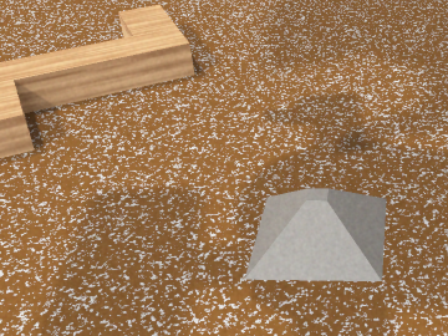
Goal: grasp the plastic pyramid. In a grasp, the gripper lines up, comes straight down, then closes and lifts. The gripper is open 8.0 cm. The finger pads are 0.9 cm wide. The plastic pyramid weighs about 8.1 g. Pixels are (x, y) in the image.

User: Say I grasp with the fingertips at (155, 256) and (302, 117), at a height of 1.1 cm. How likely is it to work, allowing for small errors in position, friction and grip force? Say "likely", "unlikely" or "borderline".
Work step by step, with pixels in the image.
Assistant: Way in: clear.
Between the pads: nothing. They close 1.5 cm to the side of it.
Answer: unlikely
